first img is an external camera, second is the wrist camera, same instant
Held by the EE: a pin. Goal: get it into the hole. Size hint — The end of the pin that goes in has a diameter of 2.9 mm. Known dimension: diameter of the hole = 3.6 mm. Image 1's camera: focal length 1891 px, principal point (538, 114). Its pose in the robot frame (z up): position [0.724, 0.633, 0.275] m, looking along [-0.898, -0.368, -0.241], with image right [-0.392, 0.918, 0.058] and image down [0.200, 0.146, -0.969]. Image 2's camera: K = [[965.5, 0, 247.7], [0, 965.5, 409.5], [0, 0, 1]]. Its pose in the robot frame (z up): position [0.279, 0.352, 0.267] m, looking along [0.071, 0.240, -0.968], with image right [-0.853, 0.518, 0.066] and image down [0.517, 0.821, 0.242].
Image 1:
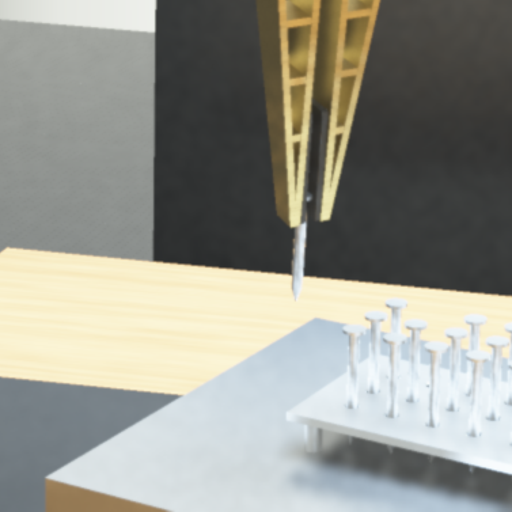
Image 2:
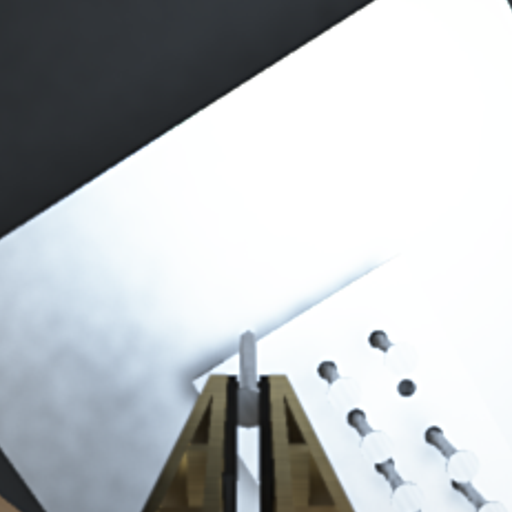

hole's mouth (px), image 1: (432, 385)
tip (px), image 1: (295, 300)
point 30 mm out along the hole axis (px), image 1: (436, 286)
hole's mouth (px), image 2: (406, 387)
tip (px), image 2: (248, 330)
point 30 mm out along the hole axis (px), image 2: (442, 423)
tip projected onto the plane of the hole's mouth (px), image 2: (240, 310)
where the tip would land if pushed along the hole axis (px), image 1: (293, 386)

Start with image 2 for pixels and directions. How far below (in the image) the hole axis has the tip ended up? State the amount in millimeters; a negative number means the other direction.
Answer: -17.1

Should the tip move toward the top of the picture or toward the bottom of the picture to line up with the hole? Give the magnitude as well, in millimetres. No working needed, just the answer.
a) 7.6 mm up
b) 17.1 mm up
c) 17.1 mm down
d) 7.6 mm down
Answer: c

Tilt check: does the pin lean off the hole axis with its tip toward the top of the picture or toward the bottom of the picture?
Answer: up

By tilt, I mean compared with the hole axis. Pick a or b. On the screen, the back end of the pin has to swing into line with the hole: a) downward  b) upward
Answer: b

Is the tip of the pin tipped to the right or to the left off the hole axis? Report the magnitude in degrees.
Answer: right, 3.7°
